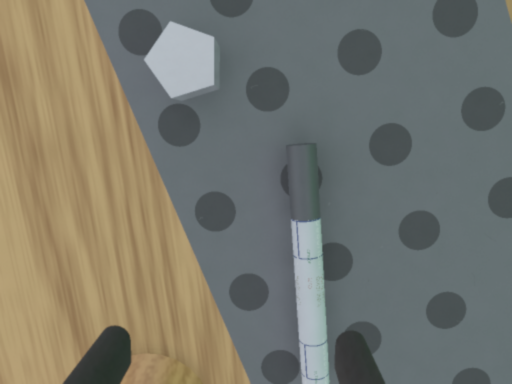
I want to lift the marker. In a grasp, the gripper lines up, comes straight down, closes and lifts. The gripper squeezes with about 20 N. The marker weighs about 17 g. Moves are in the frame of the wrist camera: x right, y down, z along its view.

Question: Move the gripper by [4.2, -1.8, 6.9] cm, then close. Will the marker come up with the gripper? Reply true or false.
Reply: false
